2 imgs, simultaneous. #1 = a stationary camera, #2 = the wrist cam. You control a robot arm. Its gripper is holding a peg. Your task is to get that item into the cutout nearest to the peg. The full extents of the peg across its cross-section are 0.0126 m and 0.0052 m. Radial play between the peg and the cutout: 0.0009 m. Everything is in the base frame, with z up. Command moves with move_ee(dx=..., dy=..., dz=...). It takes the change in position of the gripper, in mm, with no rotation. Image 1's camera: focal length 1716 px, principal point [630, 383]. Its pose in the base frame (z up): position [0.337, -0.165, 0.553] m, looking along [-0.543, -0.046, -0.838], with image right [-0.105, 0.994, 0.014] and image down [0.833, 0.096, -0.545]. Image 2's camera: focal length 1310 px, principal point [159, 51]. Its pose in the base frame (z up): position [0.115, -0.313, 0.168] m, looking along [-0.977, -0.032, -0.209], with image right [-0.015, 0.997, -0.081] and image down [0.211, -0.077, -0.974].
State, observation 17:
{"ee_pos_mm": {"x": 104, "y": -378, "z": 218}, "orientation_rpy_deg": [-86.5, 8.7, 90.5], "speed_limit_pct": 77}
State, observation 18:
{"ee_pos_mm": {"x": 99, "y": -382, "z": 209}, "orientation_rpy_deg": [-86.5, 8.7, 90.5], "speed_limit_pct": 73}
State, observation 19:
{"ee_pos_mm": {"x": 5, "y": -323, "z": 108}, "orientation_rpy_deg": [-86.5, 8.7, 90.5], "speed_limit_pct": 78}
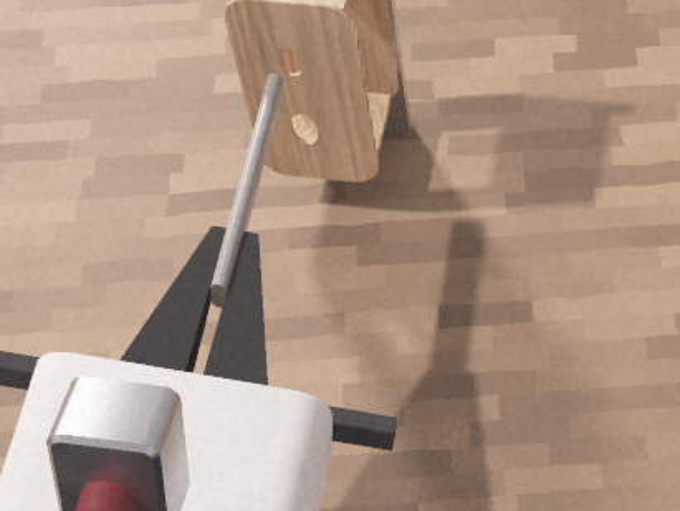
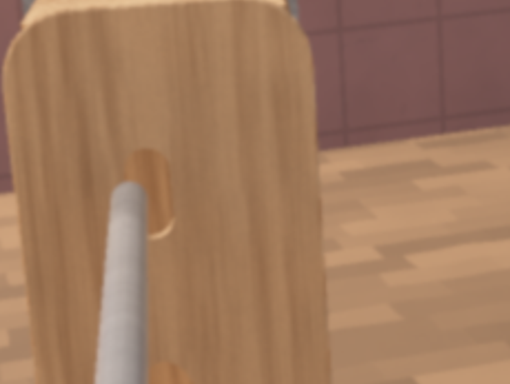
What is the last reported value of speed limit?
78%
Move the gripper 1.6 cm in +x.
move_ee(dx=16, dy=0, dz=0)
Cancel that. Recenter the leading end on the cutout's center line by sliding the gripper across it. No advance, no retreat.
move_ee(dx=0, dy=3, dz=1)
